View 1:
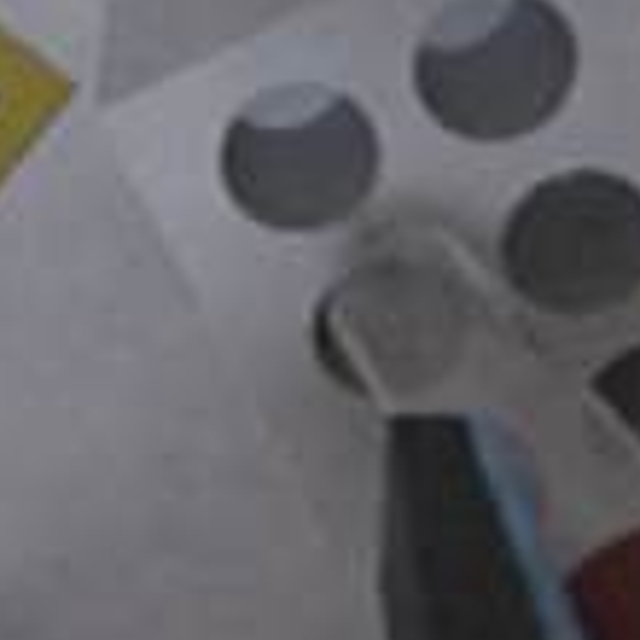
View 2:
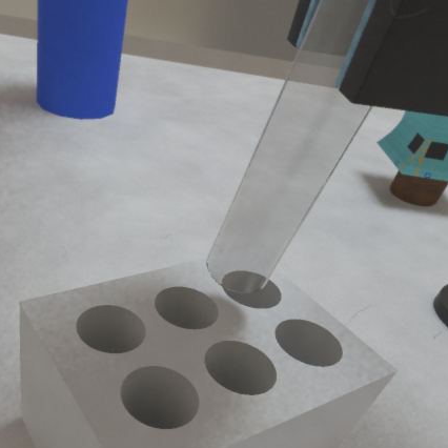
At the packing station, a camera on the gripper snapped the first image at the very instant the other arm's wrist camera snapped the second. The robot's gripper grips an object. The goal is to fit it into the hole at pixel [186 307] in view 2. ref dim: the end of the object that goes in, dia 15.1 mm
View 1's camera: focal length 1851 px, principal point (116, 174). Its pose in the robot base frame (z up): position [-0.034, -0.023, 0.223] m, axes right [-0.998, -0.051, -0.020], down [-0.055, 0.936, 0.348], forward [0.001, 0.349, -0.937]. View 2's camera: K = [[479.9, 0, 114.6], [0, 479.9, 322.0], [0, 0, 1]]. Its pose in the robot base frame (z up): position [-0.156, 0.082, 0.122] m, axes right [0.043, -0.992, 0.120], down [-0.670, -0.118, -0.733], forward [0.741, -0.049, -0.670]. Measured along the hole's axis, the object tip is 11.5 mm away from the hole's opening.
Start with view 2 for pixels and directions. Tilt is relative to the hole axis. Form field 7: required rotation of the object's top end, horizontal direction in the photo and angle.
Left, 6°
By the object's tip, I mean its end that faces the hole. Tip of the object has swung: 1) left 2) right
1
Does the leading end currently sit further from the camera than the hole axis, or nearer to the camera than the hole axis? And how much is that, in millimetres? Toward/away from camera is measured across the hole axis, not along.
Further, 3.8 mm
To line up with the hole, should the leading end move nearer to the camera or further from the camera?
Nearer
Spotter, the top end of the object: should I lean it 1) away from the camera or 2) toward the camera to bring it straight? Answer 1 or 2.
1
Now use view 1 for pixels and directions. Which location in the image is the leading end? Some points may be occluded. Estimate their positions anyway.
(401, 293)
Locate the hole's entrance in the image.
(389, 330)
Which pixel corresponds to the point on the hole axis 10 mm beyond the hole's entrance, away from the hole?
(401, 373)
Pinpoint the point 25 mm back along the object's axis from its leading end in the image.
(479, 397)
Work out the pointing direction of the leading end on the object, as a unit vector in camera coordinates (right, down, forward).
[-0.12, -0.29, 0.95]
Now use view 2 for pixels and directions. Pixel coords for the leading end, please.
(235, 272)
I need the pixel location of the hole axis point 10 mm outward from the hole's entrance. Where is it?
(195, 275)
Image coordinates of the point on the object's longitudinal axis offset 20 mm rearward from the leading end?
(270, 204)
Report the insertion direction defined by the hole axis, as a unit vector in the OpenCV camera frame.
[-0.12, 0.73, 0.67]
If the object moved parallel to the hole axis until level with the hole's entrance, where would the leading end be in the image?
(222, 308)
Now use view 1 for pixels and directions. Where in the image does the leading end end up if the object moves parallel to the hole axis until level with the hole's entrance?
(387, 248)
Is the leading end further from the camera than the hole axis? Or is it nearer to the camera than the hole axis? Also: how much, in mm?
Nearer, 9.2 mm
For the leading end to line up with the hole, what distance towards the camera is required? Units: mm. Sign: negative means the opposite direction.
-9.2
